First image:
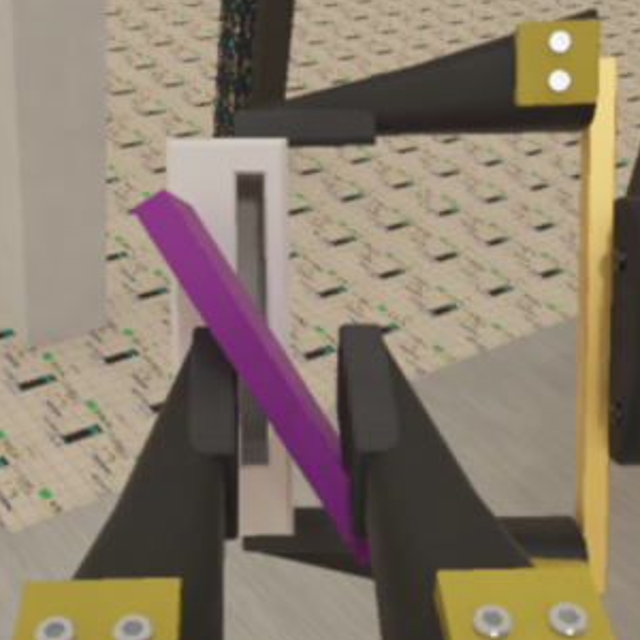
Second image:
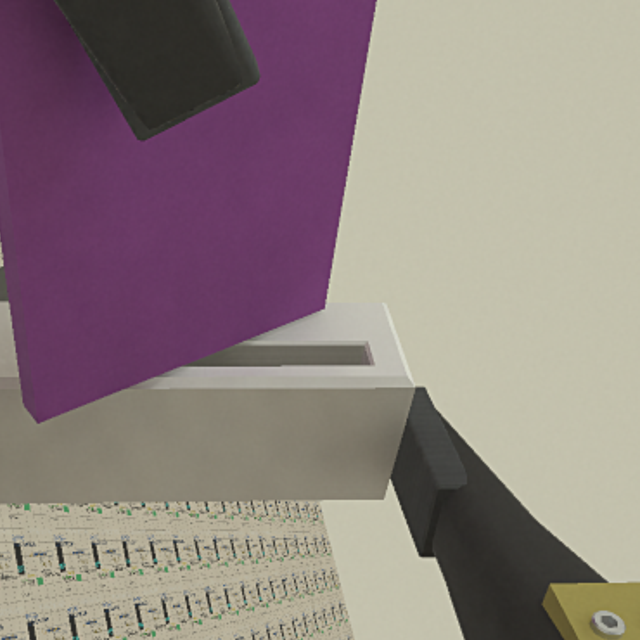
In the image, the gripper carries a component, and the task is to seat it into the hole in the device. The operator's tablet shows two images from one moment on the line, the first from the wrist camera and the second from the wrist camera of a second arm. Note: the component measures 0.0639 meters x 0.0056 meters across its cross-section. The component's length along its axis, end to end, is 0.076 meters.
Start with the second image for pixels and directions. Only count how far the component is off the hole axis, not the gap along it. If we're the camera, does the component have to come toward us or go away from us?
away from us
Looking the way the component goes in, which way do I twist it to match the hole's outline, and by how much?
Clockwise, 31°
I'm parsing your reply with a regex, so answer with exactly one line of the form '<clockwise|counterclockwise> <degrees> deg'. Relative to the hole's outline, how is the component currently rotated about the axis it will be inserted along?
counterclockwise 31 deg
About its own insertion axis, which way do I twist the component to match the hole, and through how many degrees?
Clockwise, through 31 degrees.
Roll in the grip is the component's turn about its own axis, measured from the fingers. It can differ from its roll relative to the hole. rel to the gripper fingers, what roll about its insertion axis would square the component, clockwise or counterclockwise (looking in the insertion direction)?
clockwise
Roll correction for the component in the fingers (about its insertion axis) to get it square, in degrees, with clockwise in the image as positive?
31°
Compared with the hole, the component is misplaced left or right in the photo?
Left
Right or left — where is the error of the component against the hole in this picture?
Left
